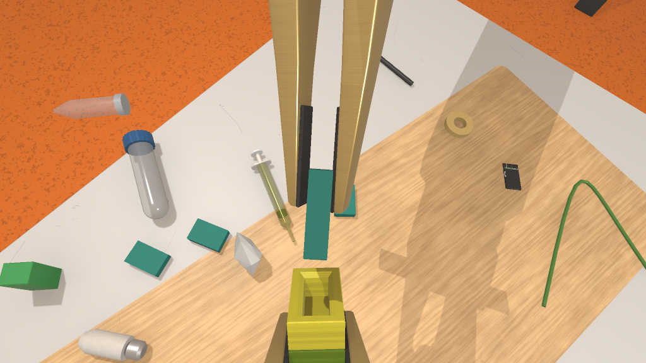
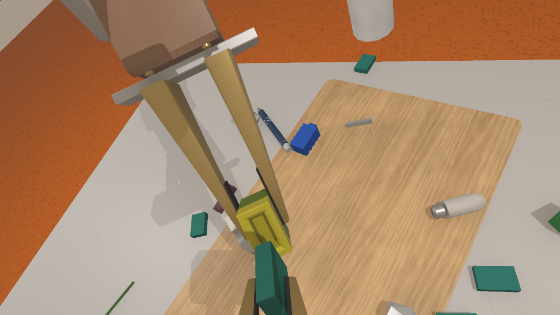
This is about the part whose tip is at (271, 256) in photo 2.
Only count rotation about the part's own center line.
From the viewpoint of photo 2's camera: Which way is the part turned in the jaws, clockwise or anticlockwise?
Anticlockwise

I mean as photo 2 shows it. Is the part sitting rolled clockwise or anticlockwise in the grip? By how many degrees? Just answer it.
23° anticlockwise

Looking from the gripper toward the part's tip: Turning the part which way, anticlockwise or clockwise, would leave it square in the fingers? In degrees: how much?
23° clockwise

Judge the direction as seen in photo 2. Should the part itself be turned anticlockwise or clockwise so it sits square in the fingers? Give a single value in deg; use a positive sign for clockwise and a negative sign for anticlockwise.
23
